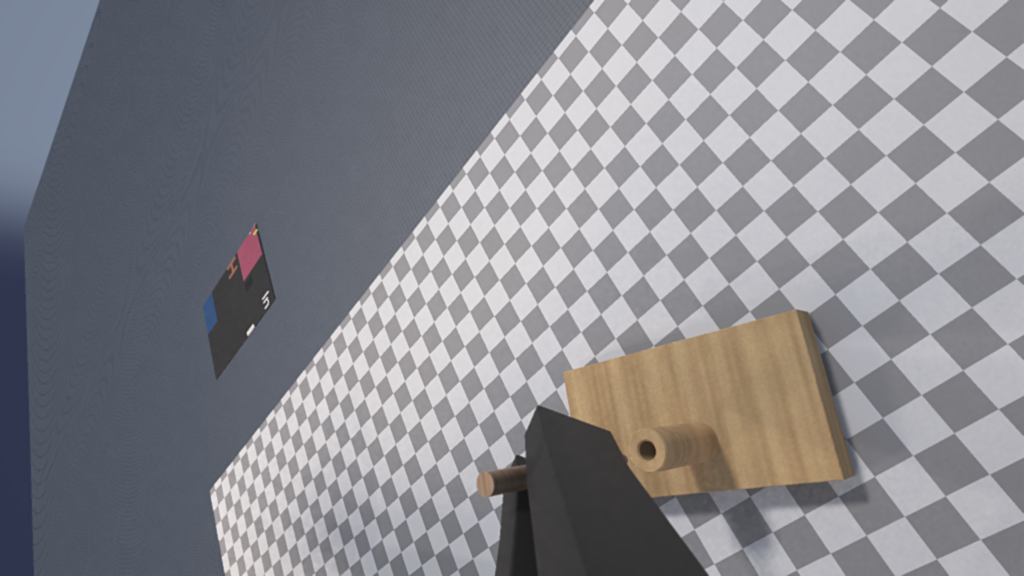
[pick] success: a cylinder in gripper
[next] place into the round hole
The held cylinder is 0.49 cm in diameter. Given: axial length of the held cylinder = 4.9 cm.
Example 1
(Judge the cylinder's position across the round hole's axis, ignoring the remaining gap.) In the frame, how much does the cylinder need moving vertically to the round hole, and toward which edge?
1.3 mm, toward the top edge
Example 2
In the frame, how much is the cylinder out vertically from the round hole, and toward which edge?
1.3 mm, toward the bottom edge
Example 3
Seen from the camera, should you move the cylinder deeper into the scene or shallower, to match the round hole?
Shallower
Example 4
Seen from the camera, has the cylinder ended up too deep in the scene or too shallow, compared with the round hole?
Too deep
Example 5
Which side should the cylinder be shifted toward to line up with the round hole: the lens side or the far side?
the lens side
